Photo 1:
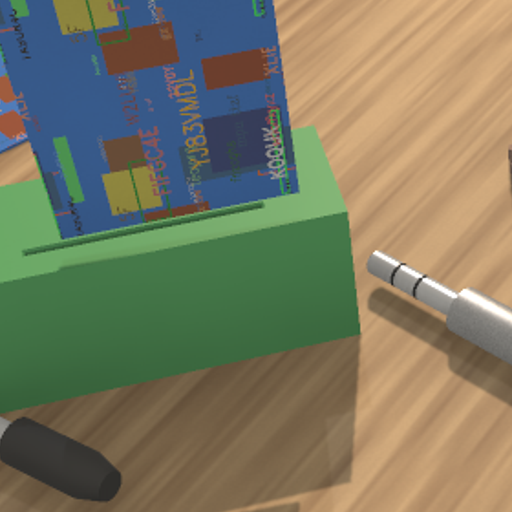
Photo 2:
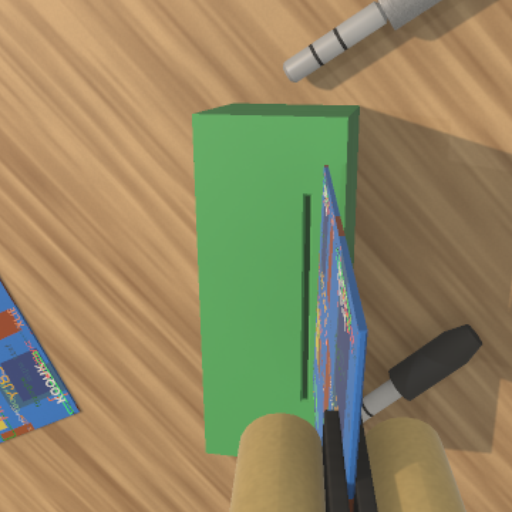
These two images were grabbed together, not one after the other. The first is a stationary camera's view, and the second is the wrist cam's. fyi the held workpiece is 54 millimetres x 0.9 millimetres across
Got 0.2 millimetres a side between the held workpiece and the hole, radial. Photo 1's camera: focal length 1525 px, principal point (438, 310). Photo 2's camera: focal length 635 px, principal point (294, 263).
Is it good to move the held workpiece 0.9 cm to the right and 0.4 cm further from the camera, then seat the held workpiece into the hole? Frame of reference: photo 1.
No. That move goes the wrong way. Swing the held workpiece's back end 9 degrees further from the camera, pivoting on its tip. Move the held workpiece 0.9 cm to the left and 0.4 cm further from the camera. Then slide it straight in.

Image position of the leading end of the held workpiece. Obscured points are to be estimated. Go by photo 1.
(181, 215)

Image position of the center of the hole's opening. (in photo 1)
(144, 228)

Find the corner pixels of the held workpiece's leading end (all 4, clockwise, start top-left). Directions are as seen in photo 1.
(67, 236), (292, 191), (293, 194), (67, 239)

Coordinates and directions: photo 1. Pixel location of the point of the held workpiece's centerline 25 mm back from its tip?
(163, 134)

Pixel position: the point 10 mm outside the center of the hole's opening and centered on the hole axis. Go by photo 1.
(136, 193)

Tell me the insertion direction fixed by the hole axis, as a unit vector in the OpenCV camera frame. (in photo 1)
[0.05, 0.75, 0.66]

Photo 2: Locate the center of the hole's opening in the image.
(306, 303)

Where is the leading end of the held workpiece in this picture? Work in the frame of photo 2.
(320, 277)

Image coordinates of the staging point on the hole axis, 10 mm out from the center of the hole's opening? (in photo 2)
(299, 319)

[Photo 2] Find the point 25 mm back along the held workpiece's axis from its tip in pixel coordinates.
(324, 321)

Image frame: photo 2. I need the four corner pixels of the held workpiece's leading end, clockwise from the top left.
(323, 170), (327, 170), (316, 373), (313, 373)

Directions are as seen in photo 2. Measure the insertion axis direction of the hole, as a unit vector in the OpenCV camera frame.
[0.17, -0.30, 0.94]

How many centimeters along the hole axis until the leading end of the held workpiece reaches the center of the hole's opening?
0.5 cm

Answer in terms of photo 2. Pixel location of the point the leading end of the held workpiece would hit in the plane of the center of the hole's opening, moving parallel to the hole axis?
(322, 271)

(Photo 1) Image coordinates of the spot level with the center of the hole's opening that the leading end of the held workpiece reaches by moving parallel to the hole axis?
(184, 231)
